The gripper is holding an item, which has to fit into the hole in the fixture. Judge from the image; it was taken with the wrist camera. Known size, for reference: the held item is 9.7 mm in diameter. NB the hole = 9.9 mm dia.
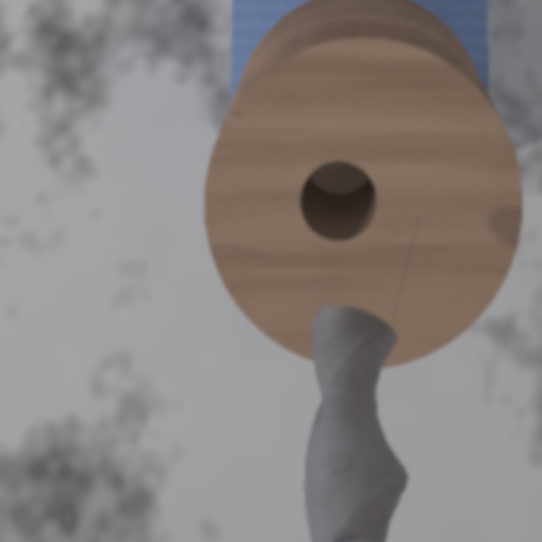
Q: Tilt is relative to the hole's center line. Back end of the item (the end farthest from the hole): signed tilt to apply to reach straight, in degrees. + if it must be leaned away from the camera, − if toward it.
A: -4.8°

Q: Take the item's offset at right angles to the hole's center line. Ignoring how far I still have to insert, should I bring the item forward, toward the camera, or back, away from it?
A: I should bring it forward.

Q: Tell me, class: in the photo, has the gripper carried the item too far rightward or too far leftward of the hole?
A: It has carried it too far rightward.

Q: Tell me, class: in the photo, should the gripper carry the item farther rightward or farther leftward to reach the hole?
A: It should carry it farther leftward.

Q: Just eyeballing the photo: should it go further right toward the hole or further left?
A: It should go further left.
